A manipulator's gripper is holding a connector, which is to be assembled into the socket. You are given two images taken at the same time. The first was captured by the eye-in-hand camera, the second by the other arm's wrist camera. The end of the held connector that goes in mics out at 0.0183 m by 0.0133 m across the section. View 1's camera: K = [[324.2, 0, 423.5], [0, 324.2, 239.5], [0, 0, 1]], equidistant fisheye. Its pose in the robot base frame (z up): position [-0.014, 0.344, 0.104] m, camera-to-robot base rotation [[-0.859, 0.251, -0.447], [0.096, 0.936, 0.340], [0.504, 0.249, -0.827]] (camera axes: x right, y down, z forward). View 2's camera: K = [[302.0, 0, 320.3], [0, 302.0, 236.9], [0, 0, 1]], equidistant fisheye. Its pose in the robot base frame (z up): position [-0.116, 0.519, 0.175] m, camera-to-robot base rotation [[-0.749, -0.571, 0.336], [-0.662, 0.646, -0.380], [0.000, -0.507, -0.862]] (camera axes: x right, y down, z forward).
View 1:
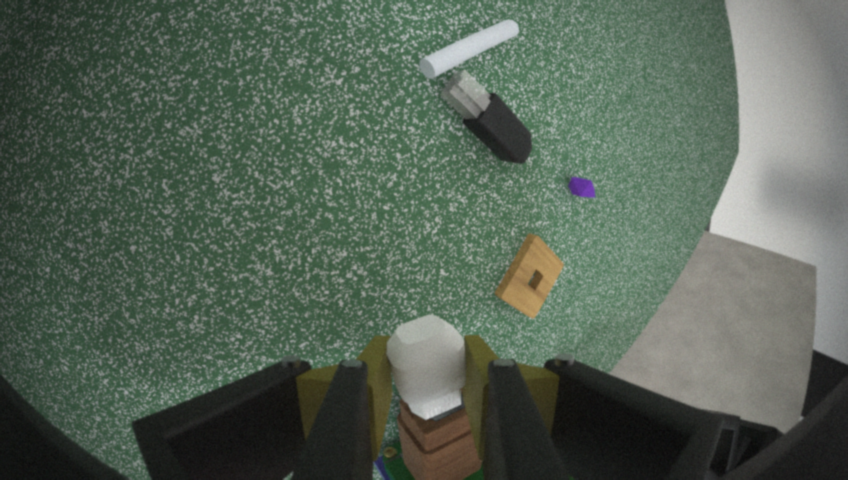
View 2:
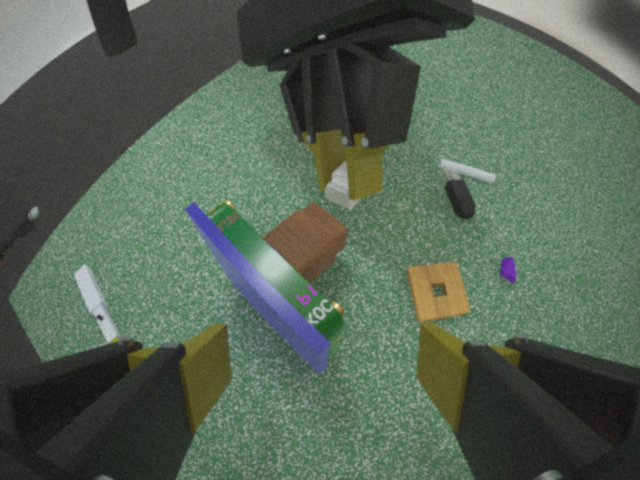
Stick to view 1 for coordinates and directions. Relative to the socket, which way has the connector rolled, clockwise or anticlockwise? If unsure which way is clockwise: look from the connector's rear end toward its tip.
Clockwise

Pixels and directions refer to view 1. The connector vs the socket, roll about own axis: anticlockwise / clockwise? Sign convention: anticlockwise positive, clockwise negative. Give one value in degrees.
-8

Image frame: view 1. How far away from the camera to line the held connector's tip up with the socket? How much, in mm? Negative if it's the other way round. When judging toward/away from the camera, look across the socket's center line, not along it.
10.4

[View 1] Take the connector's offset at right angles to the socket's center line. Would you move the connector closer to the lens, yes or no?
No

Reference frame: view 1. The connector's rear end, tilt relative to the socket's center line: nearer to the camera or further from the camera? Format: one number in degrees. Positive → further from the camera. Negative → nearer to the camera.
-4

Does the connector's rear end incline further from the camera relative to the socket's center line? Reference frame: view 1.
No

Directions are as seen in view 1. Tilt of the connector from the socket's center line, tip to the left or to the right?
Right

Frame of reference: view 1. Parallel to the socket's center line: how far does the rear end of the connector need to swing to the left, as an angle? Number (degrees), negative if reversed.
-6
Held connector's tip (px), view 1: (435, 399)
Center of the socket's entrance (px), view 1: (441, 403)
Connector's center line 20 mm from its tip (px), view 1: (426, 359)
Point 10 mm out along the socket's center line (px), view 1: (440, 385)
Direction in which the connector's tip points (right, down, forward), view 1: [0.15, 0.92, 0.37]
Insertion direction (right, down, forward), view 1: [0.05, 0.95, 0.31]
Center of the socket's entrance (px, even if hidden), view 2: (329, 224)
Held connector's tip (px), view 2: (336, 196)
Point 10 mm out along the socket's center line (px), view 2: (341, 214)
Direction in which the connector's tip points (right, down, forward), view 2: [-0.61, 0.68, -0.40]
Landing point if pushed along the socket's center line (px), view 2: (321, 209)
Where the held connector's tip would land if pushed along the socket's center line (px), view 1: (436, 423)

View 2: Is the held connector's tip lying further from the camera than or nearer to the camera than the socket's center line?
Nearer

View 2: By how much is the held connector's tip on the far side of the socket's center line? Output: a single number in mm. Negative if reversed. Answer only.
-4.1
